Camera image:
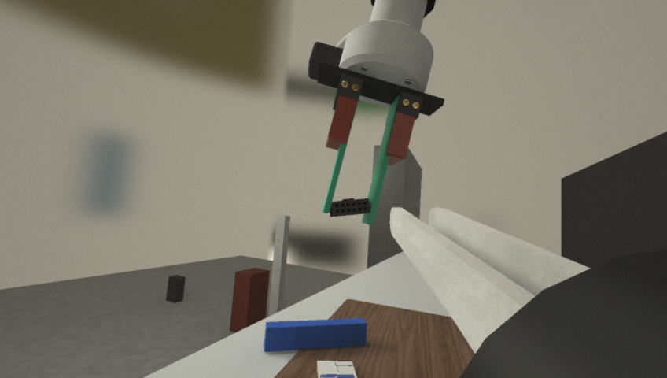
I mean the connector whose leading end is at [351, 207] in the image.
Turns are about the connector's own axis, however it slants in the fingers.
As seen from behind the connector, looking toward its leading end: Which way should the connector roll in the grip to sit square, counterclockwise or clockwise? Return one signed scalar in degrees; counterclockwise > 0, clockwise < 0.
20
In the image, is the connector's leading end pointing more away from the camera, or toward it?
Toward
